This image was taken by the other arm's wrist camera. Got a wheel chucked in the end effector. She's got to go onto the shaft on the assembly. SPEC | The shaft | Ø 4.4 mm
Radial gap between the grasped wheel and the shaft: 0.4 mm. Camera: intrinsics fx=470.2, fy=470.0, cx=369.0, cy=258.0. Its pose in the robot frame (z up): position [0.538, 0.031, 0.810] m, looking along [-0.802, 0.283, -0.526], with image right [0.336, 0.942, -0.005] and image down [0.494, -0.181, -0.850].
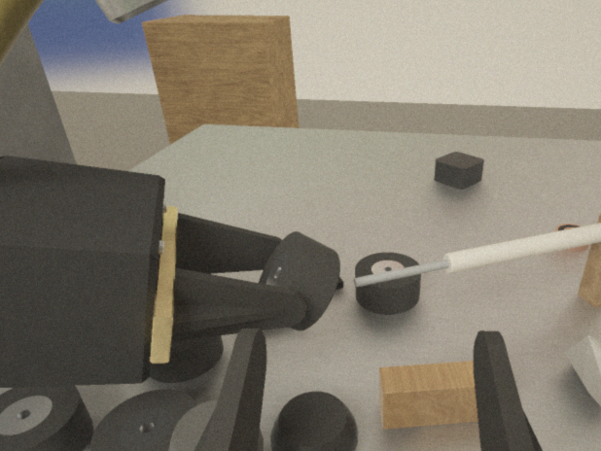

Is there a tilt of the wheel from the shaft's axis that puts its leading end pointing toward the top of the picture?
no
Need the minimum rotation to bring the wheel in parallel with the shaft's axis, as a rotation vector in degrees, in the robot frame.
[37, 0, 5]
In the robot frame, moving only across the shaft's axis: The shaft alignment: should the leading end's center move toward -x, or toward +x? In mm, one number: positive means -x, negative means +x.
1
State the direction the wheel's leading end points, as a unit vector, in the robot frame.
[0.07, 0.79, -0.60]
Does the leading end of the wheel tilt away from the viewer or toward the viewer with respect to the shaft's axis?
away
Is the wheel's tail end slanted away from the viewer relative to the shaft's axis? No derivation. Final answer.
no
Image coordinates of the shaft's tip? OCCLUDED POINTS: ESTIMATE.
(355, 282)
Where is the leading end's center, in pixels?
(315, 289)
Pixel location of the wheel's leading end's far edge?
(298, 286)
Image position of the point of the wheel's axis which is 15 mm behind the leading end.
(287, 277)
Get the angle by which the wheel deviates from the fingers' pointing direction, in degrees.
21.5
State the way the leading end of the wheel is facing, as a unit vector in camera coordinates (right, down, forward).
[0.78, 0.41, 0.48]
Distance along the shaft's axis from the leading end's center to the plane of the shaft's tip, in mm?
20 mm
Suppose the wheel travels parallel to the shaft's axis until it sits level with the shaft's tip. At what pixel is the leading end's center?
(355, 281)
